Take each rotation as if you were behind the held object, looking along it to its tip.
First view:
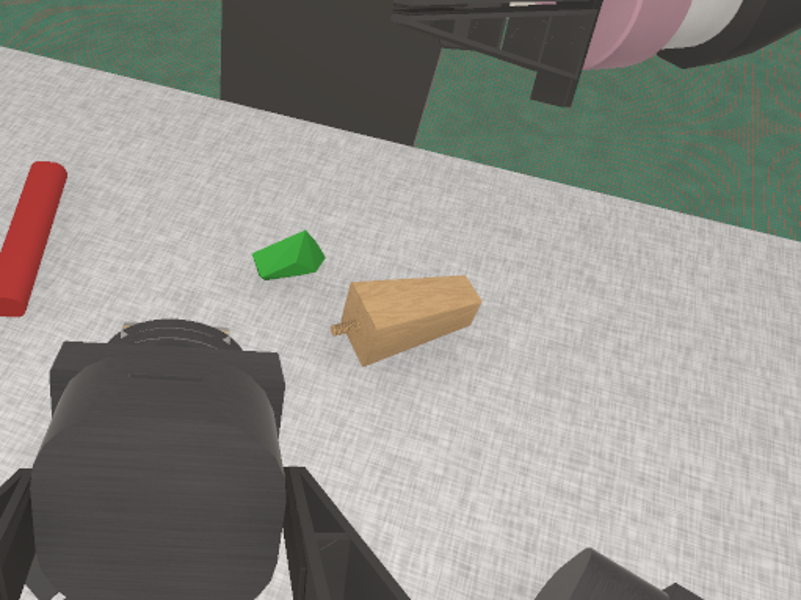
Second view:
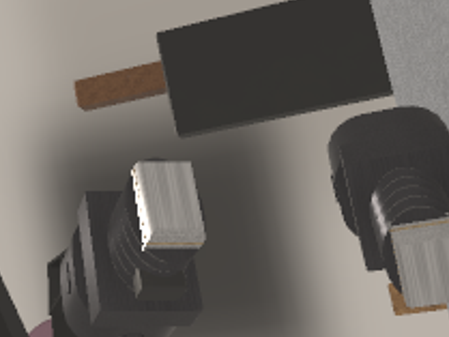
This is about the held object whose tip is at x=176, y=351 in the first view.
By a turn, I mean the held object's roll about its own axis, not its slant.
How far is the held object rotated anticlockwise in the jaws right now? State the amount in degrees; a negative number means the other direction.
-4
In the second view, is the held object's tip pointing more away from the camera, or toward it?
Toward
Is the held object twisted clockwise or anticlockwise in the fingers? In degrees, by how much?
Clockwise, 4 degrees
